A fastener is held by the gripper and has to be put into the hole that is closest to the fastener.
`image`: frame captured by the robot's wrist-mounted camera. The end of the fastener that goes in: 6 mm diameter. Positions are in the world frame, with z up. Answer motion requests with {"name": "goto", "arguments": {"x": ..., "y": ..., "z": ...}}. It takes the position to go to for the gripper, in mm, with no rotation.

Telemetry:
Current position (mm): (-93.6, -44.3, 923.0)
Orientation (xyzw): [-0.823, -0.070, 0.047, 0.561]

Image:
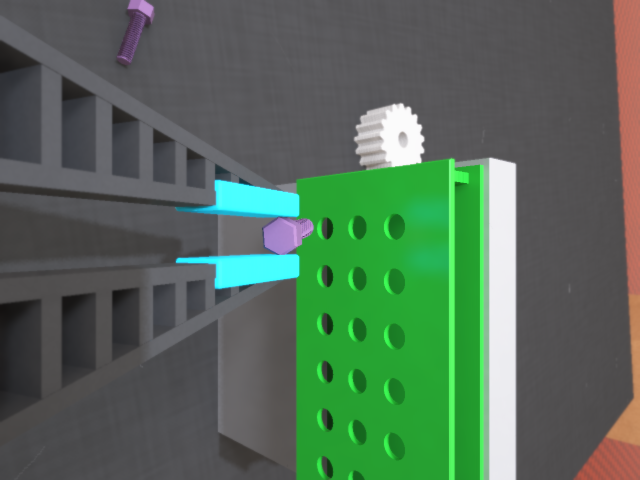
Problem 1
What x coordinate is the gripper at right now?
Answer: -93.6
